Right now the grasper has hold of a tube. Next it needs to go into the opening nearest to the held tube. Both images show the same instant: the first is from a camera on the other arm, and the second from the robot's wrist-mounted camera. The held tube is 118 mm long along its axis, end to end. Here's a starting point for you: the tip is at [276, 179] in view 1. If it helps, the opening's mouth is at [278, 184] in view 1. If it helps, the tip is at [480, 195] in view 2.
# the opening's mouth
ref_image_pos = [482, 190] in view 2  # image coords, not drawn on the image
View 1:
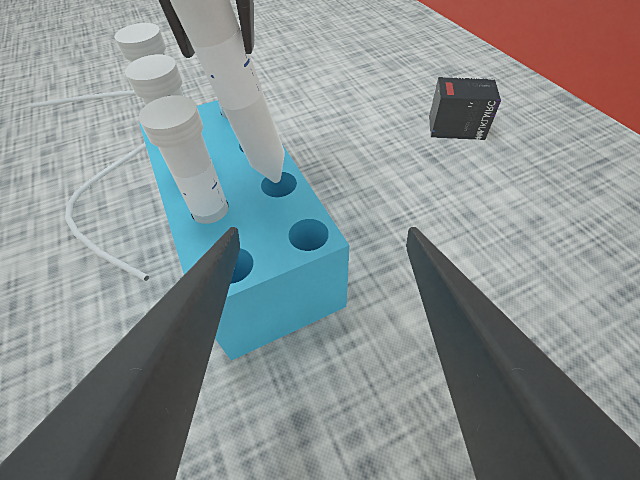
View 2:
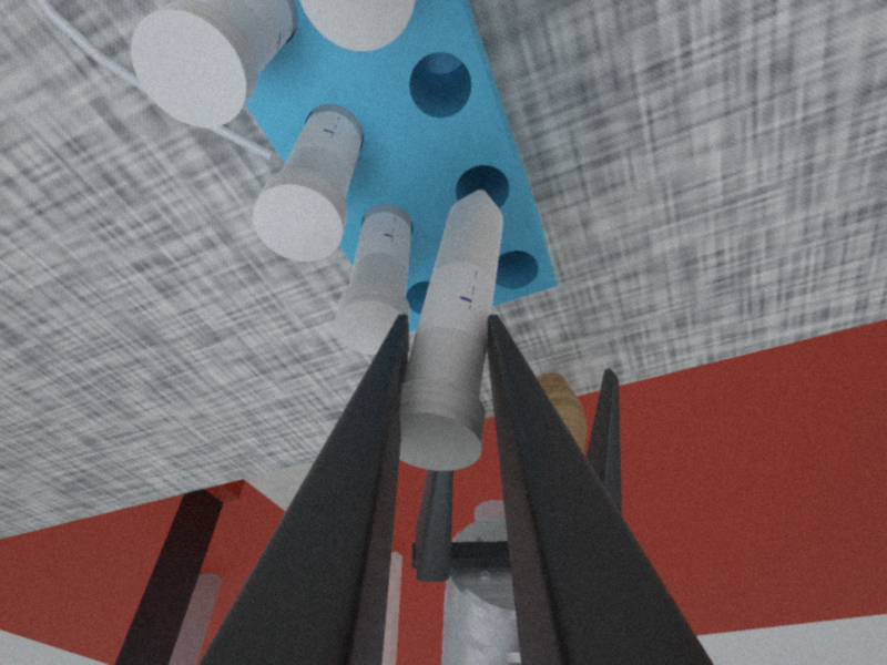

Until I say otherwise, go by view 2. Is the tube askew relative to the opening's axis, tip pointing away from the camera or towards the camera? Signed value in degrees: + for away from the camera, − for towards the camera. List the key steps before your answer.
Tip at [480, 195]
50 mm back along its center line: [465, 271]
If it were straight, that would be at [488, 268]
The difference has a component of 1.4 px away from the camera
At about 2.41 px/mm, that's 1.4 / 2.41 = 0.6 mm
Its back end leans asin(0.6 / 50) = 1° that way, so its tip points towards the camera
=> -1
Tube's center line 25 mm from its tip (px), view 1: [263, 148]
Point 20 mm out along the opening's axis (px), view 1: [274, 159]
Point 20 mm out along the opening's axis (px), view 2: [485, 215]
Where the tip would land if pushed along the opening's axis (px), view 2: [480, 190]
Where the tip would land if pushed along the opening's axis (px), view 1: [277, 184]
